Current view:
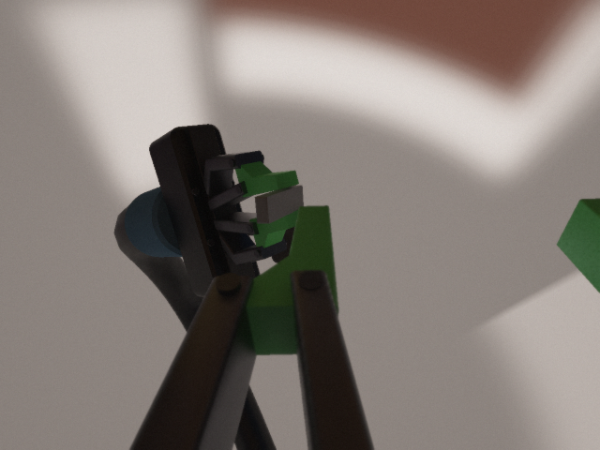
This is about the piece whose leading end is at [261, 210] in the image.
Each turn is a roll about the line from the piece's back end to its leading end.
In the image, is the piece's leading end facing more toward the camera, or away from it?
toward
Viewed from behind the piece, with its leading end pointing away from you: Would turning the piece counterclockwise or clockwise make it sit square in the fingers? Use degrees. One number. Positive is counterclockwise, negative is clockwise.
-12
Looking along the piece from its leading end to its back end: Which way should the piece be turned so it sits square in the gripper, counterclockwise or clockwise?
counterclockwise
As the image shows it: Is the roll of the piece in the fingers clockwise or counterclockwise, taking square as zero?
clockwise
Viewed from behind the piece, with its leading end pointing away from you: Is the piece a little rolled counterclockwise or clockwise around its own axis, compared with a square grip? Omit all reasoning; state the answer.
counterclockwise
